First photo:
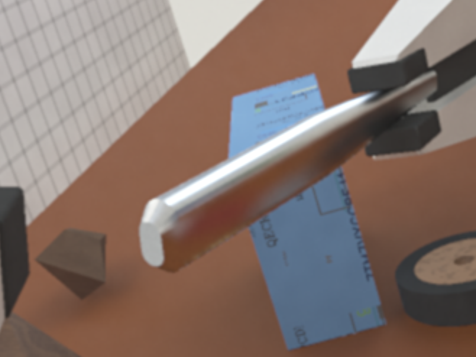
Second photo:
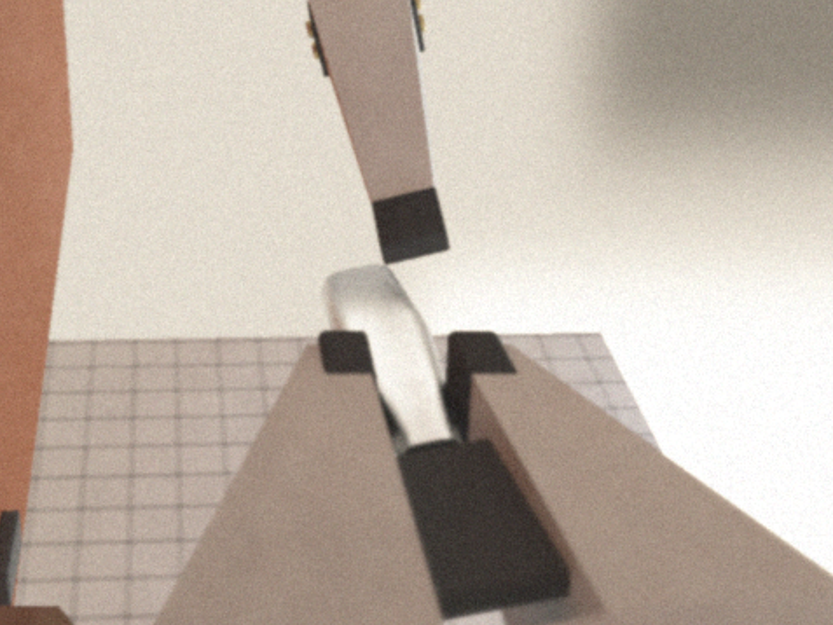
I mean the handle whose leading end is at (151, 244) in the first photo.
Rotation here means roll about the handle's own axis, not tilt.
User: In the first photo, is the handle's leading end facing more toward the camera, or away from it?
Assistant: Toward
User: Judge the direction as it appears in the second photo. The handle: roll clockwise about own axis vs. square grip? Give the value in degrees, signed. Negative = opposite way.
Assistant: -12
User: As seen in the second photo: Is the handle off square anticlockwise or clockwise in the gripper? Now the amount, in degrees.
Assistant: 12° anticlockwise
